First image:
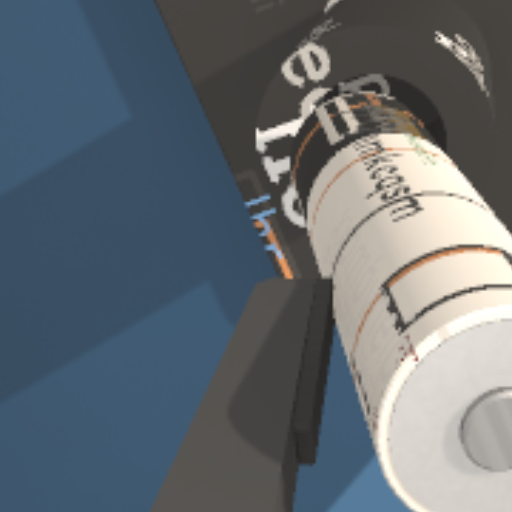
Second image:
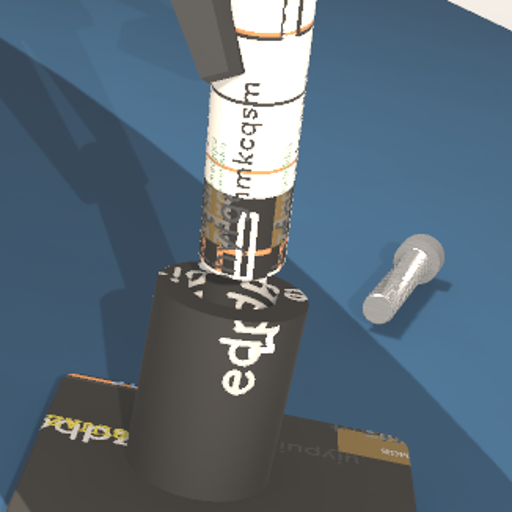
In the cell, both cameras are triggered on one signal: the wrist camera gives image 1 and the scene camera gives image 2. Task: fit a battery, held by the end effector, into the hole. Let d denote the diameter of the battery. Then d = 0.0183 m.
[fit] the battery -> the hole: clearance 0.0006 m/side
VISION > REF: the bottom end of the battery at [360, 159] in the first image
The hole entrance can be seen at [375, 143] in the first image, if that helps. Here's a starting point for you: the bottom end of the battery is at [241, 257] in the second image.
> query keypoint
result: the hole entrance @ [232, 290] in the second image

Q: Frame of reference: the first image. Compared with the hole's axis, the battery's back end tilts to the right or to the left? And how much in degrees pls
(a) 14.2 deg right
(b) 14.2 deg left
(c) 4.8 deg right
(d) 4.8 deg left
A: a

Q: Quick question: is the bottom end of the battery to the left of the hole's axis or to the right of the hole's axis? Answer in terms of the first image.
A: Left

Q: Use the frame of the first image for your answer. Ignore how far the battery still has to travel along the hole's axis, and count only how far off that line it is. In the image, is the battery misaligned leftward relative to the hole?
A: Yes
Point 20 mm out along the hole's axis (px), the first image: [361, 191]
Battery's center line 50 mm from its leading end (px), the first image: [451, 331]
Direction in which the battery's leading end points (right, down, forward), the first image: [-0.25, -0.25, 0.94]
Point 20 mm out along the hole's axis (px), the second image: [250, 201]
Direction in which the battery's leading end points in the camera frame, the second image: [0.00, 0.78, 0.62]
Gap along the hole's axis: 7.3 mm
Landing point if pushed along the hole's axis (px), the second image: [235, 288]
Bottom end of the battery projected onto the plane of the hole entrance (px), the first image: [365, 143]

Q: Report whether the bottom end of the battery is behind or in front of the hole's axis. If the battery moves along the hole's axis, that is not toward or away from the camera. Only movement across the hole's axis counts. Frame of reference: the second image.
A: Behind
